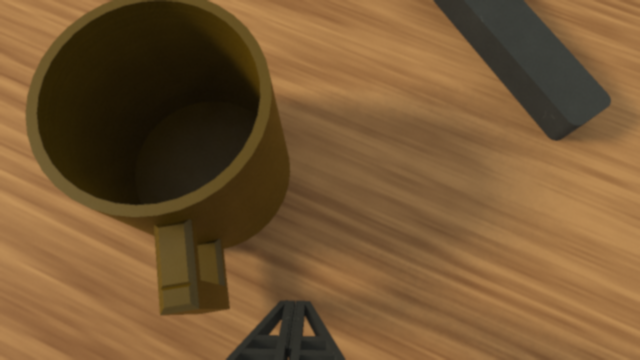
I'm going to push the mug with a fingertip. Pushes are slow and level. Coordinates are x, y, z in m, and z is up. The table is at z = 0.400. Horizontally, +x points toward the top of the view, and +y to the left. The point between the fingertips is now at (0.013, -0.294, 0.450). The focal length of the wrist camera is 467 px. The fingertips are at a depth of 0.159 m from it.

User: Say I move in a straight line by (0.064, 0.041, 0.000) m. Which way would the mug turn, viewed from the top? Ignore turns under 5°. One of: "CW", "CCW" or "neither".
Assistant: CCW

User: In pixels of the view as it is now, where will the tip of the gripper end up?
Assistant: (189, 130)

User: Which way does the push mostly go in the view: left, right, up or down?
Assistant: up

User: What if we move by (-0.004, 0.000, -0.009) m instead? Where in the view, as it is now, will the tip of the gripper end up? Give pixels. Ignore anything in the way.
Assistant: (296, 319)

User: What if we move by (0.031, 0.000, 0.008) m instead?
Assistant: (295, 213)

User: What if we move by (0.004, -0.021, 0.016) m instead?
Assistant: (359, 293)

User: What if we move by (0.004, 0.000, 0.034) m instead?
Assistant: (288, 290)

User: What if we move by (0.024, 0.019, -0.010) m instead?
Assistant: (248, 241)

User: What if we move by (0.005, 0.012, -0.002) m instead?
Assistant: (261, 291)
